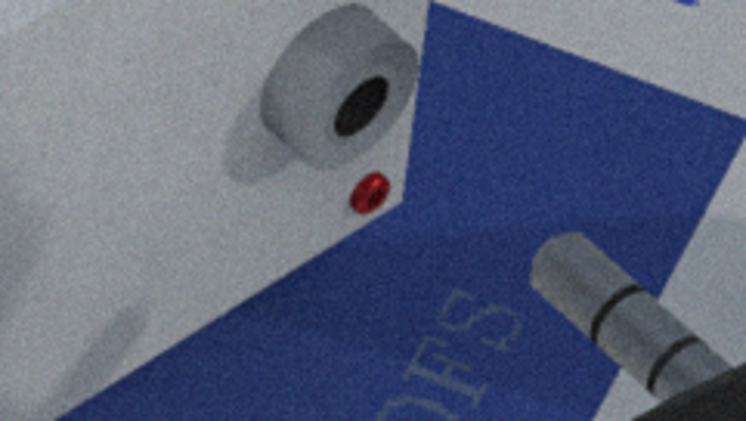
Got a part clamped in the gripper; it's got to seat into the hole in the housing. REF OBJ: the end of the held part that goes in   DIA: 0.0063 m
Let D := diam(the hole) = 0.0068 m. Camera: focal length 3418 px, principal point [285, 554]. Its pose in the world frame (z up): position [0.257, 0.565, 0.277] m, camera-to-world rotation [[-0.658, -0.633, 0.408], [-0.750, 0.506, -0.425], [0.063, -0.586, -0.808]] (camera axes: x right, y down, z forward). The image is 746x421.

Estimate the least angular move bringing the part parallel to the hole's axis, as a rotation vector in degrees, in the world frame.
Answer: [0, -5, 4]

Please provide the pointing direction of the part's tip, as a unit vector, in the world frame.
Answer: [0.99, -0.07, -0.08]

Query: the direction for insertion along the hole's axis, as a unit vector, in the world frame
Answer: [1.00, 0.00, 0.00]

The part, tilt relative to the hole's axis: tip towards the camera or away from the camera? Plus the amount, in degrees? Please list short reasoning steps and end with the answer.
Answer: If it were straight, the part would be seen about 66° from end-on
It's seen about 60° from end-on
Its tail end leans 66 - 60 = 6° towards the camera, so its tip points away from the camera
Final answer: 6° away

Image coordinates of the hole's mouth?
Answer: [361, 106]

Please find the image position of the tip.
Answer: [551, 255]

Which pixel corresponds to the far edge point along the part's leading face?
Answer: [560, 263]

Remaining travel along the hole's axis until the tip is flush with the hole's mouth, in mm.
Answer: 25.0 mm

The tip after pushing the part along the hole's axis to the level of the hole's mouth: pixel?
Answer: [362, 92]
